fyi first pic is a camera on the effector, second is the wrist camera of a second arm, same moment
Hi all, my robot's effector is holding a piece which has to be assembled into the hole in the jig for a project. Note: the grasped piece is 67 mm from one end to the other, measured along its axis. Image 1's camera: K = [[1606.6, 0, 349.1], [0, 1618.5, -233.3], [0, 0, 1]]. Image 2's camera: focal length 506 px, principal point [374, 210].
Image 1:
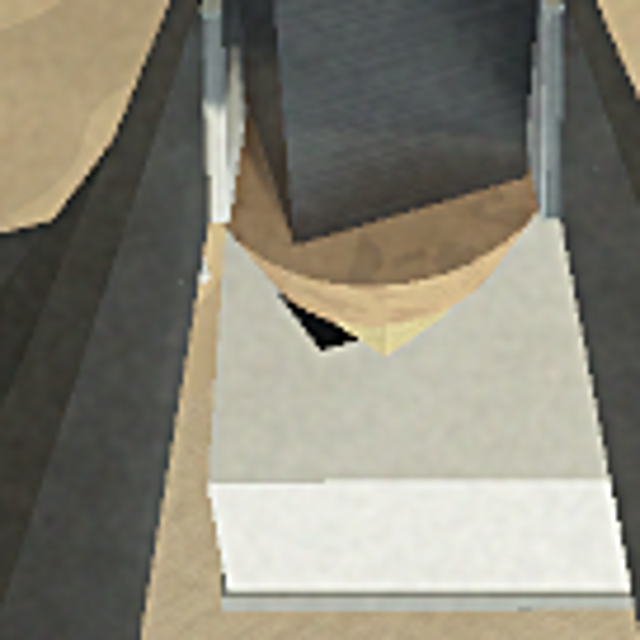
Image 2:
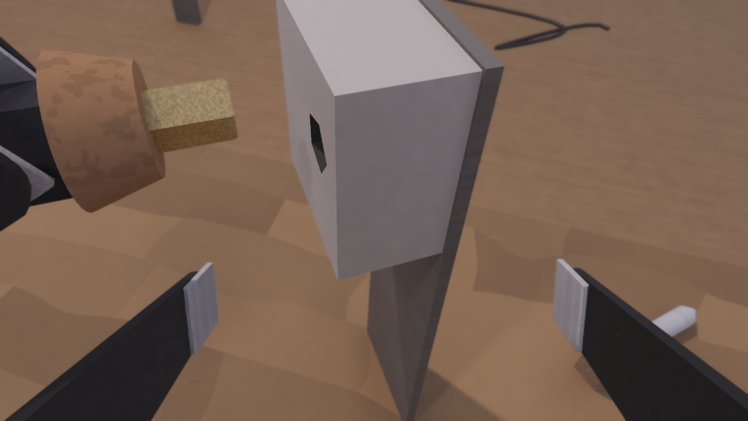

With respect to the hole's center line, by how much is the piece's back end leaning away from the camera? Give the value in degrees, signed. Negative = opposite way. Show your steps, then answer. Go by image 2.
Leading end at [231, 106]
30 mm back along its center line: [77, 132]
If it were straight, that would be at [77, 132]
The difference has a component of 0.0 px nearer to the camera
At about 1.31 px/mm, that's 0.0 / 1.31 = 0.0 mm
Its back end leans asin(0.0 / 30) = 0° that way
Answer: 0
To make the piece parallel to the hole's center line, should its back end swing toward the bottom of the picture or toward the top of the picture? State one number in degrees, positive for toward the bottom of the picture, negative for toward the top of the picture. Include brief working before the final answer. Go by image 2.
Leading end at [231, 106]
30 mm back along its center line: [77, 132]
If it were straight, that would be at [77, 132]
The difference has a component of 0.0 px toward the top of the picture
At about 5.25 px/mm, that's 0.0 / 5.25 = 0.0 mm
Its back end leans asin(0.0 / 30) = 0° that way
Answer: 0
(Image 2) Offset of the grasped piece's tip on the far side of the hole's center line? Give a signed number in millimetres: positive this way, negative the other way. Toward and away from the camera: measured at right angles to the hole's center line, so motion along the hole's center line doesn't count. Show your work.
Image 2: leading end at [231, 106], hole at [317, 144]
Image 1: leading end at [384, 299], hole at [341, 294]
Let g be the gap along the axis, d the offset away from image 2's camera, and s the offset downward in image 2
s ≈ -11.4 mm
In image 2 it looks 16.3 mm out along the axis: 0.98 g + 0.18 d + 0.01 s = 16.3
In image 1 it looks 4.7 mm across the axis (right is positive): 0.83 d - 0.56 s = 4.7
Solving: g = 17.1 mm, d = -2.0 mm
Answer: -2.0
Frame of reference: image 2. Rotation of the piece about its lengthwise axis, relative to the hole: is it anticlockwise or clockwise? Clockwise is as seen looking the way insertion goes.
anticlockwise
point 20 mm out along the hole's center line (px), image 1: [337, 202]
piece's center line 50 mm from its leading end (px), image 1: [381, 5]
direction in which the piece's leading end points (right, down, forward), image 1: [0.02, 0.74, 0.68]
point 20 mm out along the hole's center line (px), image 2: [229, 161]
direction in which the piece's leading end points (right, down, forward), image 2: [0.94, -0.22, 0.26]
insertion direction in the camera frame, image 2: [0.94, -0.22, 0.26]
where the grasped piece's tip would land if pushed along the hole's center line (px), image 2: [309, 93]
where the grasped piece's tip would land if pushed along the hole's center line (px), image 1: [385, 376]
